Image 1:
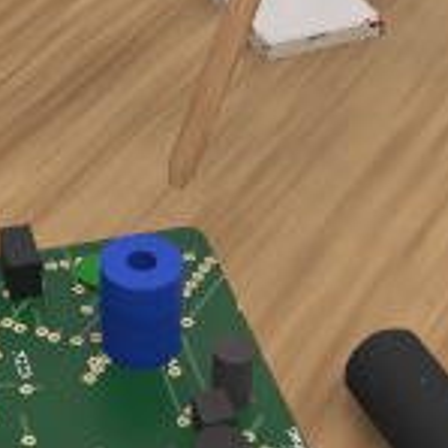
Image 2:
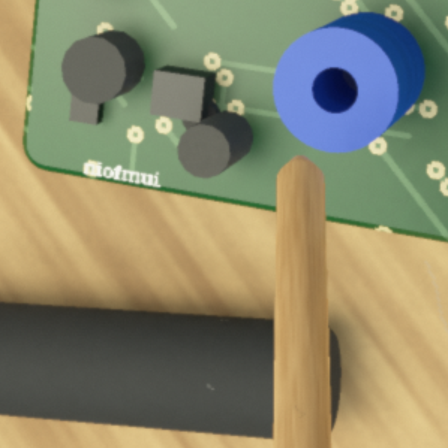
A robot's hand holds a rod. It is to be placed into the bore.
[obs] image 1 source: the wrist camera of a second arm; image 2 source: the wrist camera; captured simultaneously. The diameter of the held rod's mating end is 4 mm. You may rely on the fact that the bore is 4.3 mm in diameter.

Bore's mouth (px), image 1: [141, 260]
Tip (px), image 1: [174, 186]
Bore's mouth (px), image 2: [334, 90]
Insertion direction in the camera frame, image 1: [0.04, 0.87, 0.49]
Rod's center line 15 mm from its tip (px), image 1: [213, 83]
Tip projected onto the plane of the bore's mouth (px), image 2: [330, 139]
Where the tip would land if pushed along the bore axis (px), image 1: [173, 255]
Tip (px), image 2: [300, 162]
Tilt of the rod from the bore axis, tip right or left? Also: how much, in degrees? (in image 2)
Left, 12 degrees
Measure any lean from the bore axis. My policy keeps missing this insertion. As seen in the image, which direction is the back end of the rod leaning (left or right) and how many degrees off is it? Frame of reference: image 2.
Right, 12 degrees
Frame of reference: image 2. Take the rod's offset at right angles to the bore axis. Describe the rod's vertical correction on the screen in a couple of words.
Move it up
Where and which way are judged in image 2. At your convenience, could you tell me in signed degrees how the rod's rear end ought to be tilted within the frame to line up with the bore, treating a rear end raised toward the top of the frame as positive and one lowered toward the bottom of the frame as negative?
+26°
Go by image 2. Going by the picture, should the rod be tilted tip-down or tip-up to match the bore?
tip-down
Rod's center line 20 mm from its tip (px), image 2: [301, 322]
